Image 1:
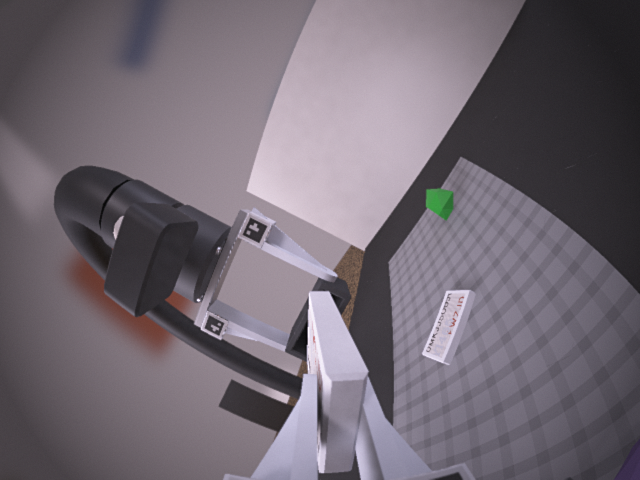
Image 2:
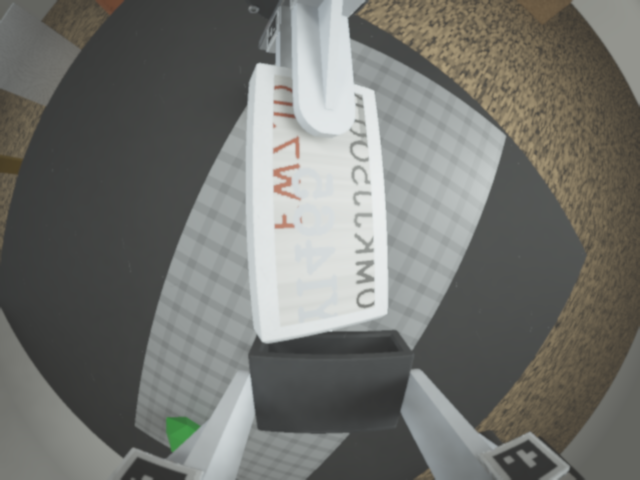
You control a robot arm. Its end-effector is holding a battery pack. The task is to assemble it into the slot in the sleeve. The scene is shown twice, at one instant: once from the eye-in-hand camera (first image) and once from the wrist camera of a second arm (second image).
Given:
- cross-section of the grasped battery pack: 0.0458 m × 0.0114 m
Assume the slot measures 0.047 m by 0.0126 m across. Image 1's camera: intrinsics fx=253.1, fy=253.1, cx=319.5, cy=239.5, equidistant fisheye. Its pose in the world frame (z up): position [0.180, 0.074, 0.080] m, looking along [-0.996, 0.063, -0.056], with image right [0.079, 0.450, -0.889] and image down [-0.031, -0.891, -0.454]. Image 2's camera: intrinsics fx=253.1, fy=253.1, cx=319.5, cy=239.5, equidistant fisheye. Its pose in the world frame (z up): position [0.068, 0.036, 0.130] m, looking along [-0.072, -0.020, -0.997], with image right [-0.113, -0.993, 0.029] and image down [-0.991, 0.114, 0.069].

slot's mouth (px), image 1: [316, 326]
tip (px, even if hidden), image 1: [317, 326]
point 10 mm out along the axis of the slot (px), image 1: [316, 332]
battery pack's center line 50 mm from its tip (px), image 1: [327, 371]
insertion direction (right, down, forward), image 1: [0.02, -0.08, 1.00]
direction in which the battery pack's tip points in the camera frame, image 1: [-0.09, -0.06, 0.99]
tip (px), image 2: [324, 326]
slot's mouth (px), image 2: [331, 343]
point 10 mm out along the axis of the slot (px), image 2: [332, 318]
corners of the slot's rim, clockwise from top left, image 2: [267, 333], [390, 334], [400, 350], [261, 350]
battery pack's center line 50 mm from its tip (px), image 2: [318, 177]
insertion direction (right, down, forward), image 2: [-0.03, 0.99, 0.11]
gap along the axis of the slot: 7.1 mm
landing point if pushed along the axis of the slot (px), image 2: [323, 344]
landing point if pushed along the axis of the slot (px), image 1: [317, 322]
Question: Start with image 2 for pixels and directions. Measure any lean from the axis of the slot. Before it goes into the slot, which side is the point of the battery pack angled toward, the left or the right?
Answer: It's angled toward the right.
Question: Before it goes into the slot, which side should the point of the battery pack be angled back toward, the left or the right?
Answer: It should be angled back toward the left.
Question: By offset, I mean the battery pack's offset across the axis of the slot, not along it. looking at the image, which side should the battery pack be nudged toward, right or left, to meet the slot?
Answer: right
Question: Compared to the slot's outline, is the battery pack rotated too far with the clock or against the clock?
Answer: against
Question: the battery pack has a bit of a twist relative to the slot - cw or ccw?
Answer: ccw
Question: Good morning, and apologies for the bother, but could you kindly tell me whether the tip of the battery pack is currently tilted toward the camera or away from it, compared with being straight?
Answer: Toward
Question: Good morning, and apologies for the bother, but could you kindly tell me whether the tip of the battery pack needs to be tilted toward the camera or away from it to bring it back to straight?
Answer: Away
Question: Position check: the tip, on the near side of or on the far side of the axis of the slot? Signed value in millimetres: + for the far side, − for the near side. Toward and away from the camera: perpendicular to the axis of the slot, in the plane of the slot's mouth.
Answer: -0.8
